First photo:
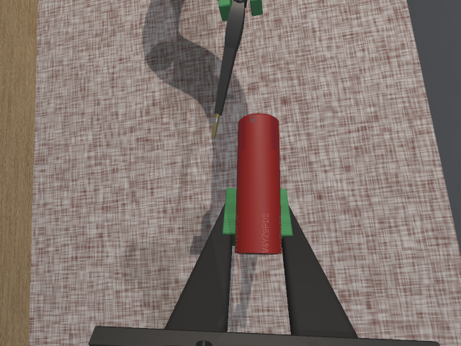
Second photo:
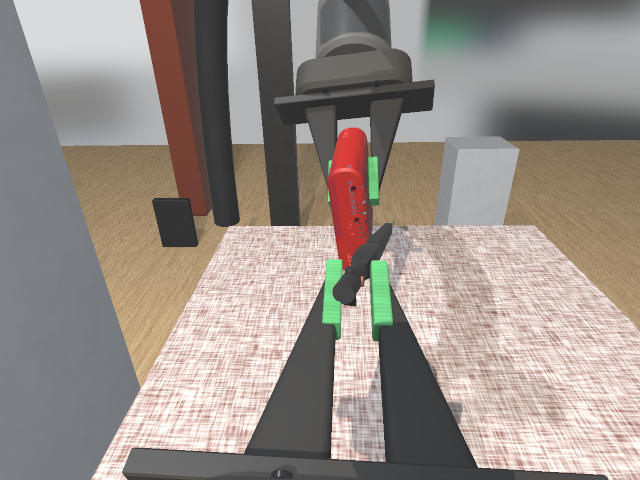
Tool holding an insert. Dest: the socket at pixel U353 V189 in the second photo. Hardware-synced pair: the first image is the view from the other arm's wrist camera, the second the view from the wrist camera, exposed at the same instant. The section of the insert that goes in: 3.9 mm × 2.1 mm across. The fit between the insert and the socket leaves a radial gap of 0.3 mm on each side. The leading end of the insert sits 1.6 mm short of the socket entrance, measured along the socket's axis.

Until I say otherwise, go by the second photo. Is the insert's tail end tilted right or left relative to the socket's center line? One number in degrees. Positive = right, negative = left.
-12.4
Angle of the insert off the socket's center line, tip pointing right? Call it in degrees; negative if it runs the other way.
12.4
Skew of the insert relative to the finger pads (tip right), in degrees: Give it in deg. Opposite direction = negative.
16.5
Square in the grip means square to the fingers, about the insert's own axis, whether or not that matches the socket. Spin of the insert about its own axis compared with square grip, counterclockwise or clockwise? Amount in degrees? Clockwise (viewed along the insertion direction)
Unclear from this view: somewhere between 16.0 degrees clockwise and 20.0 degrees counterclockwise. I'd look again from closer, or from another side.
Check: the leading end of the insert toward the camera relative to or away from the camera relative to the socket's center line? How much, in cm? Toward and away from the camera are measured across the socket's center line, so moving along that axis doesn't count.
1.8 cm away
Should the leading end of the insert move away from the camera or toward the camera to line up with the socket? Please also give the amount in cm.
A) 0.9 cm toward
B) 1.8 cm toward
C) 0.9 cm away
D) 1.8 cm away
B
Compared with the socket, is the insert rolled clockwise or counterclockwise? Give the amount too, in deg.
Can't tell exactly from this view: somewhere between 9.0 degrees clockwise and 27.0 degrees counterclockwise. A closer look or another angle would help.
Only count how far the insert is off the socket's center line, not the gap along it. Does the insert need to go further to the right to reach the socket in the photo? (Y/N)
N
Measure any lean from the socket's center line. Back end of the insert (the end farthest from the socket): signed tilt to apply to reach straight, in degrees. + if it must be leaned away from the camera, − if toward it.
17.0°
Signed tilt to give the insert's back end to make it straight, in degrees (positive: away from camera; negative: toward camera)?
+17.0°
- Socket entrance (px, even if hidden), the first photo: (249, 124)
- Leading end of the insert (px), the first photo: (213, 137)
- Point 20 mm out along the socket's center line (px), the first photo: (250, 87)
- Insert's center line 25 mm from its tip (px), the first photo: (222, 92)
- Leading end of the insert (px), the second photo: (393, 221)
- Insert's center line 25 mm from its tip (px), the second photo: (383, 234)
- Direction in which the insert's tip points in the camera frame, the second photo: [0.35, -0.30, 0.89]
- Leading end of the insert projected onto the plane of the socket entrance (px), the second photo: (393, 219)
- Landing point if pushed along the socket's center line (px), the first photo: (213, 140)
